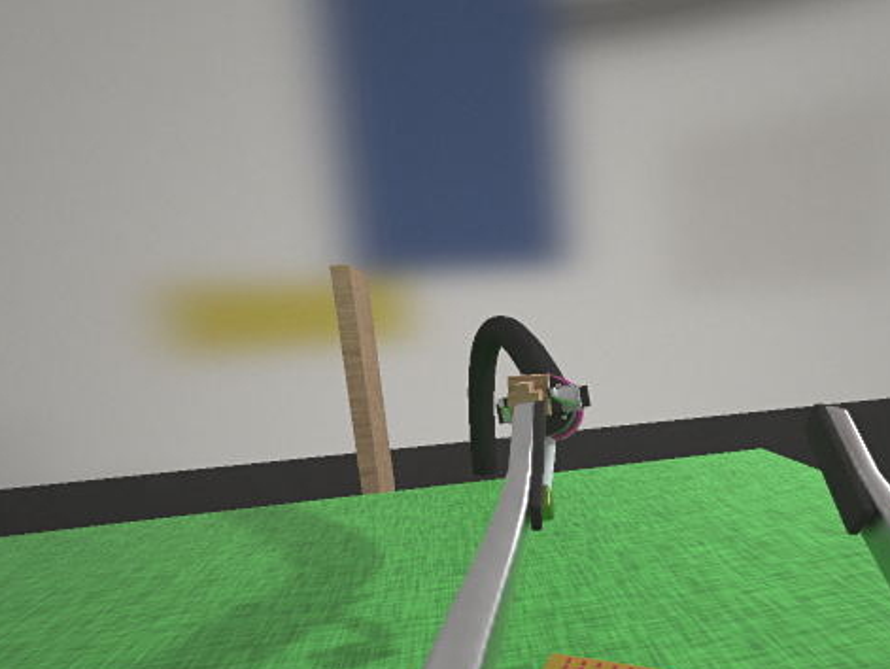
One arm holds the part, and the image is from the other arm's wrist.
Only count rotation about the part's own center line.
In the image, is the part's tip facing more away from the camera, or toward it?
Toward
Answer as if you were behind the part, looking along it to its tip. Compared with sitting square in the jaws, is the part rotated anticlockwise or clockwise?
Anticlockwise
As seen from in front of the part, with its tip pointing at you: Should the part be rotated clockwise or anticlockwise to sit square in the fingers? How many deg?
8.4° anticlockwise
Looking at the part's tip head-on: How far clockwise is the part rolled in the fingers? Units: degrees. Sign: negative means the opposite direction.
8.4
